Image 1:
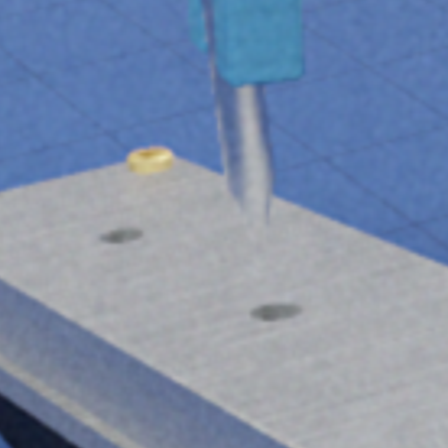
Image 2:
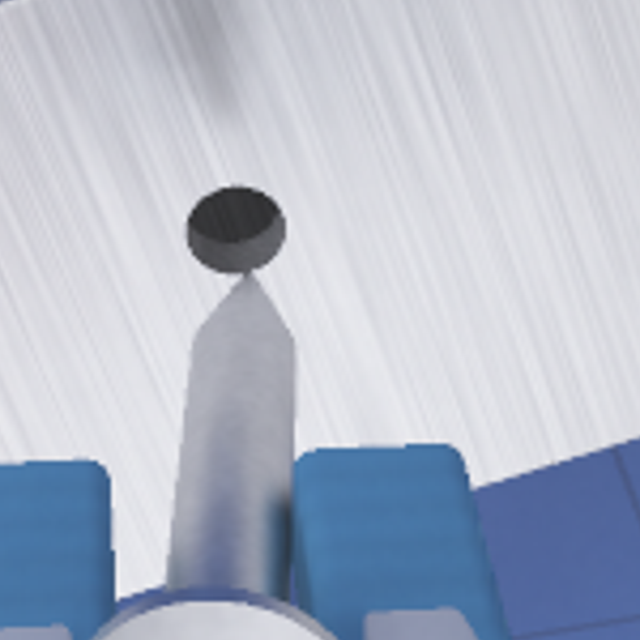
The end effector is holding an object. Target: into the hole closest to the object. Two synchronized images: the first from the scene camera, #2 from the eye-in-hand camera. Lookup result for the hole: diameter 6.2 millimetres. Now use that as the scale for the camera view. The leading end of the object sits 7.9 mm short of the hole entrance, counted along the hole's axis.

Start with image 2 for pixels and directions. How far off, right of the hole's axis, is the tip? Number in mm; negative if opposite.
0.4
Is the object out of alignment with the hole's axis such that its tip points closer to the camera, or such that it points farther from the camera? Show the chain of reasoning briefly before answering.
Tip at (249, 278)
30 mm back along its center line: (227, 587)
If it were straight, that would be at (300, 617)
The difference has a component of 36.5 px closer to the camera
At about 17.8 px/mm, that's 36.5 / 17.8 = 2.1 mm
Its tail end leans asin(2.1 / 30) = 4° that way, so its tip points farther from the camera
Final answer: farther
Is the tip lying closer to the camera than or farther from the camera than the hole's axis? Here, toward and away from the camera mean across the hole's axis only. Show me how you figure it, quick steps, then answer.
Image 2: tip at (249, 278), hole at (235, 230)
Image 1: tip at (259, 248), hole at (276, 311)
Let g be the gap along the axis, d the offset away from image 2's camera, and s the offset to the right in image 2
s ≈ 0.4 mm
In image 2 it looks 2.8 mm out along the axis: 0.5 g + 0.87 d = 2.8
In image 1 it looks 7.5 mm out along the axis: 0.95 g + 0.09 d + 0.31 s = 7.5
Solving: g = 7.9 mm, d = -1.3 mm
Final answer: closer
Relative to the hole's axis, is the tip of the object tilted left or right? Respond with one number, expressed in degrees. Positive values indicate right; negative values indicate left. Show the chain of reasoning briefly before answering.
Tip at (249, 278)
30 mm back along its center line: (227, 587)
If it were straight, that would be at (300, 617)
The difference has a component of 68.3 px left
At about 21.95 px/mm, that's 68.3 / 21.95 = 3.1 mm
Its tail end leans asin(3.1 / 30) = 6° that way, so its tip points right
Final answer: 6
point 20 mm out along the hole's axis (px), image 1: (262, 144)
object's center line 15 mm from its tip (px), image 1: (243, 126)
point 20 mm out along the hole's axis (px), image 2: (263, 419)
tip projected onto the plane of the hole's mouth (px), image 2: (239, 211)
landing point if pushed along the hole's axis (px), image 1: (264, 312)
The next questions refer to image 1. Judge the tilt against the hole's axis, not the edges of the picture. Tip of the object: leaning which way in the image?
Right
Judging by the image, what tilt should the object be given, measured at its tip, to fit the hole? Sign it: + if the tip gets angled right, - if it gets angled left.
-2°
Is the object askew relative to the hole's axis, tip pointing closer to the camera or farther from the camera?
farther
